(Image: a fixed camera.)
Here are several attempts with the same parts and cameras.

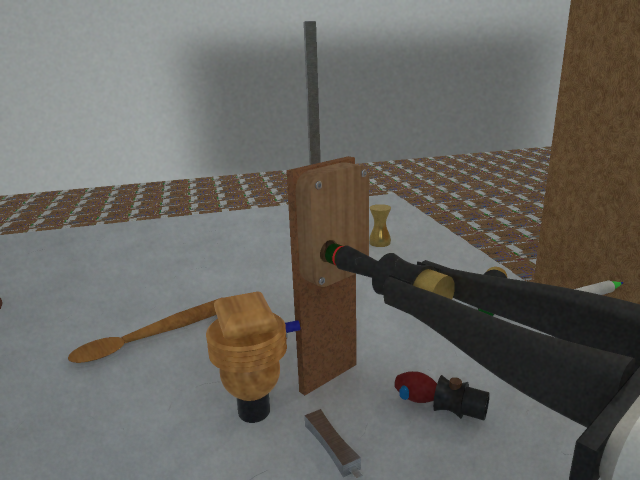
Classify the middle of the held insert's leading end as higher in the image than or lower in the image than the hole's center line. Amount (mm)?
0.0 mm
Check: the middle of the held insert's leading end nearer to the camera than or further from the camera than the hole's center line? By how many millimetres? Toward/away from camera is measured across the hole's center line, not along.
0.0 mm
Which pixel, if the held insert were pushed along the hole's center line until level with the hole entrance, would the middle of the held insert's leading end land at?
(329, 251)

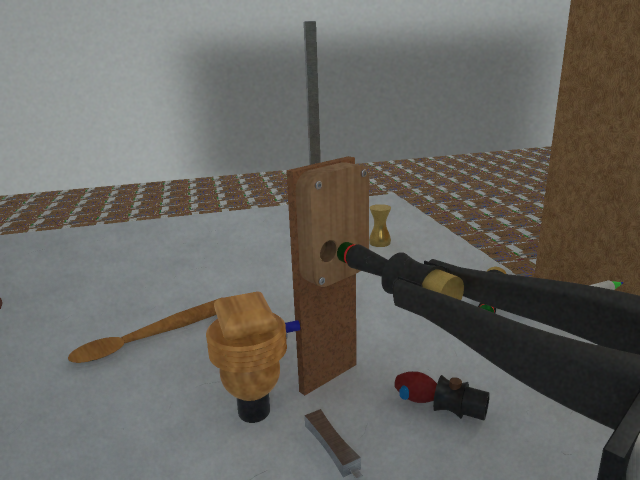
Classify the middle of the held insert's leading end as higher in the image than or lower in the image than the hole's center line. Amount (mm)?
3.4 mm higher
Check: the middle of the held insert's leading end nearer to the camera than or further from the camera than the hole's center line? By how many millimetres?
5.9 mm further
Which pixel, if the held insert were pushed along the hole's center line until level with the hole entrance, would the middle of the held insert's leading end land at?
(337, 248)

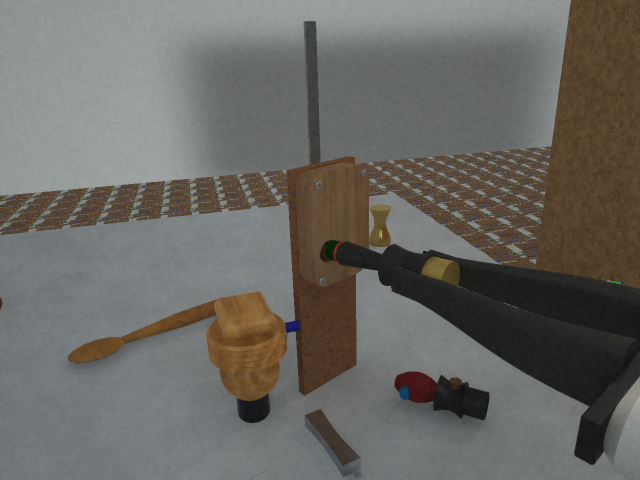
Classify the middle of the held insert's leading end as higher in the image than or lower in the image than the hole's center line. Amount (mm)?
1.6 mm higher
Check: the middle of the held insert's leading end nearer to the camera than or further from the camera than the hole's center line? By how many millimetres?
0.8 mm further
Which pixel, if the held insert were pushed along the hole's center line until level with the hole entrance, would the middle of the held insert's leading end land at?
(330, 249)

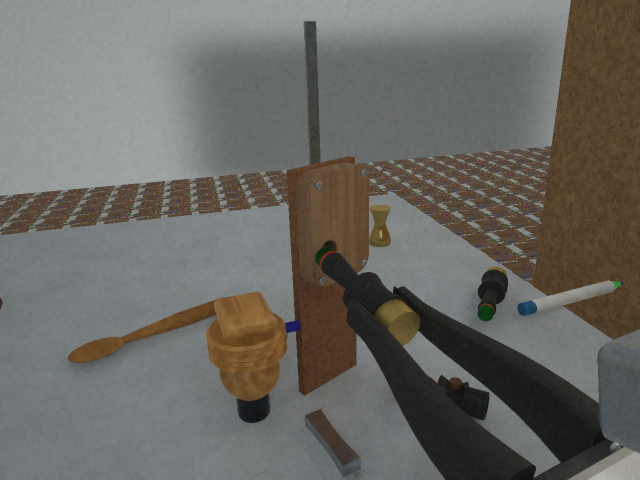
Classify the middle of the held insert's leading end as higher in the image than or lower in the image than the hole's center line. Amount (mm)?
3.3 mm lower
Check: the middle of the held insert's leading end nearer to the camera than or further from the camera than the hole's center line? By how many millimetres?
4.6 mm nearer
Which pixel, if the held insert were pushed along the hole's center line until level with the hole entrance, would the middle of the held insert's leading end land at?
(322, 254)
